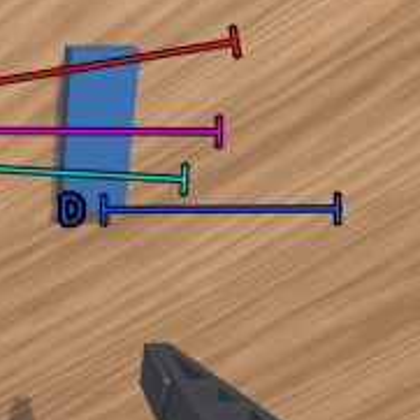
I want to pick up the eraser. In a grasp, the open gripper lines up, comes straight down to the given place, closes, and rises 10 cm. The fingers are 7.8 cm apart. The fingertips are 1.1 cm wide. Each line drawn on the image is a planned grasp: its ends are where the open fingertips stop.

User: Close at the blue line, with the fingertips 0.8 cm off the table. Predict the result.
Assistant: A finger hits the eraser on the way in.
